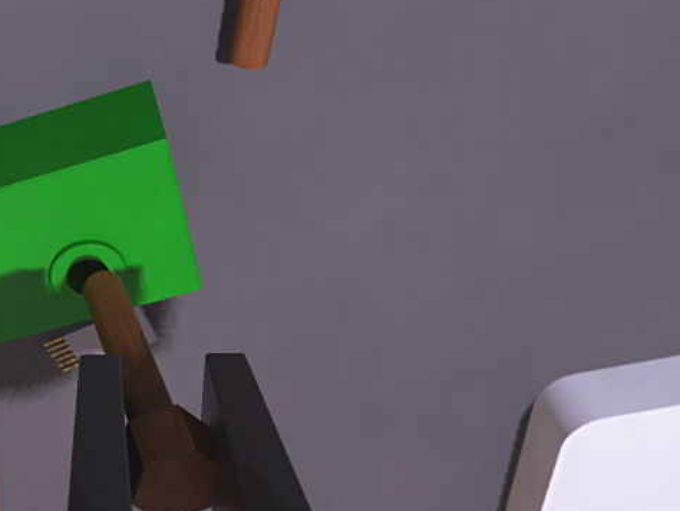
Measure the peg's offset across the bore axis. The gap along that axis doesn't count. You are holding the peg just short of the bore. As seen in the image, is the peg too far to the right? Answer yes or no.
Yes

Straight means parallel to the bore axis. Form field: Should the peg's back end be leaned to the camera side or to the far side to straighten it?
The back end should be leaned 6° to the far side.

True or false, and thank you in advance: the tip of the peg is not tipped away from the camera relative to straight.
False

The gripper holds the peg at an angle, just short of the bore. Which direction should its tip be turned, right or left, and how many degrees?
Right, 7 degrees

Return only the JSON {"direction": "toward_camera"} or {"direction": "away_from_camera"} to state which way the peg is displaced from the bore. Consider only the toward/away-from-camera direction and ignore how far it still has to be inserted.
{"direction": "toward_camera"}

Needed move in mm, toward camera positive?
-6.9 mm
